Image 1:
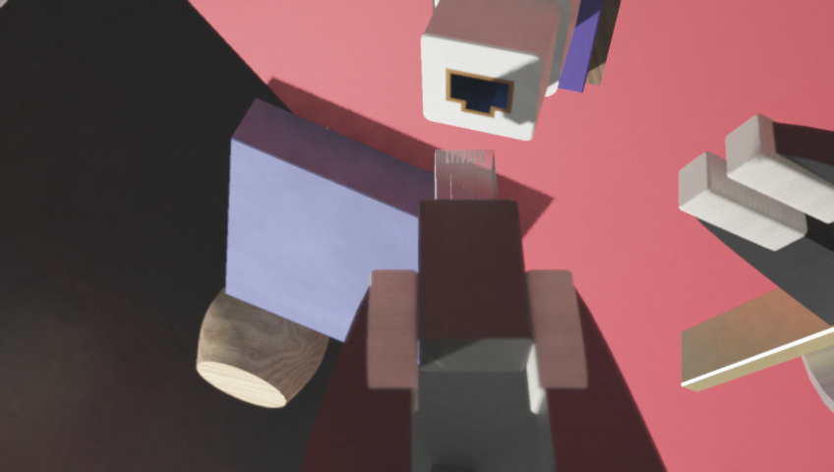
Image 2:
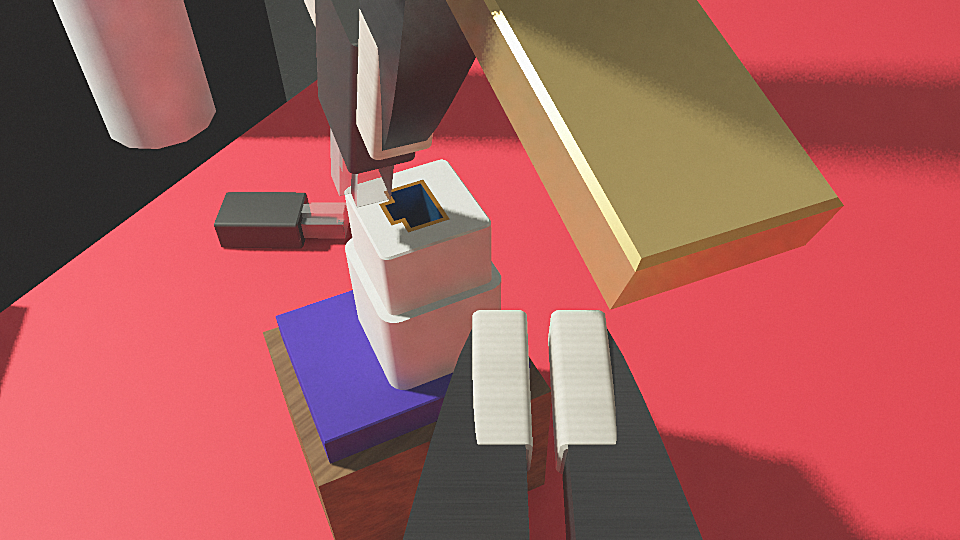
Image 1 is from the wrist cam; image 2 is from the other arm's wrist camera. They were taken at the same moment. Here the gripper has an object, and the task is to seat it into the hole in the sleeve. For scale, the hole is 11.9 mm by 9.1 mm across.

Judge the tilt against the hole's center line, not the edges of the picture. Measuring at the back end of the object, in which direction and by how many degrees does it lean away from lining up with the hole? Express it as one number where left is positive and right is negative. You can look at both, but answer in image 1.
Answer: -17°
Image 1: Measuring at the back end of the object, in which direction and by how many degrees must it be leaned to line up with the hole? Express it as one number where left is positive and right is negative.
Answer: +17°
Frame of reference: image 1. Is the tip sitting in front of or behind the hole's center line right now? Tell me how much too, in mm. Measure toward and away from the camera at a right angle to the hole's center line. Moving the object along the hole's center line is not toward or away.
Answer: behind, 9.5 mm
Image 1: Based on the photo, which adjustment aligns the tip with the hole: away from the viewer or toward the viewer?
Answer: toward
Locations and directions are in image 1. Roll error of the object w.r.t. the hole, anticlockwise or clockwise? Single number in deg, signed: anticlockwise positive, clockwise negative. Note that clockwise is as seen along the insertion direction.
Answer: -1
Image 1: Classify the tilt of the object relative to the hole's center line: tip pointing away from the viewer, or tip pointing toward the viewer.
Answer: away
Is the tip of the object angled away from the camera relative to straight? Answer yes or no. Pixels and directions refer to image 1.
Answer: yes
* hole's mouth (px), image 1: (478, 91)
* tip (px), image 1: (463, 159)
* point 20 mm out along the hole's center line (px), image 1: (450, 165)
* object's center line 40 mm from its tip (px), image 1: (473, 334)
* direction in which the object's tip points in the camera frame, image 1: [0.00, -0.80, 0.61]
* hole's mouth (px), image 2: (415, 205)
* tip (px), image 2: (363, 179)
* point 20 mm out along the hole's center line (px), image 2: (407, 121)
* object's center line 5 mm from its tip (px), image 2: (364, 163)
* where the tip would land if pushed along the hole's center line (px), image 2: (369, 219)
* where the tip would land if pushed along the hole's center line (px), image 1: (476, 125)
